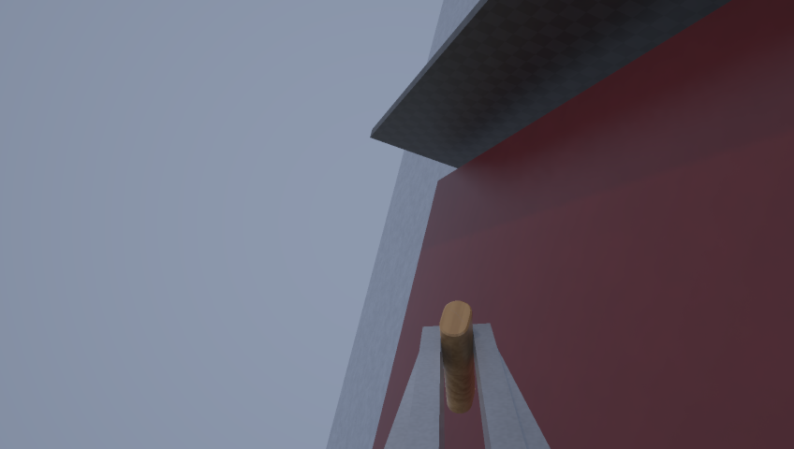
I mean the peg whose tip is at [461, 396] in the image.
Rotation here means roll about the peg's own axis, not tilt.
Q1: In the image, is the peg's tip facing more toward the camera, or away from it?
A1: Away
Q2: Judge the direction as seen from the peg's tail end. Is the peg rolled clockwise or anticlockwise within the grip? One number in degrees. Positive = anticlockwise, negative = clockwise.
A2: -15.7
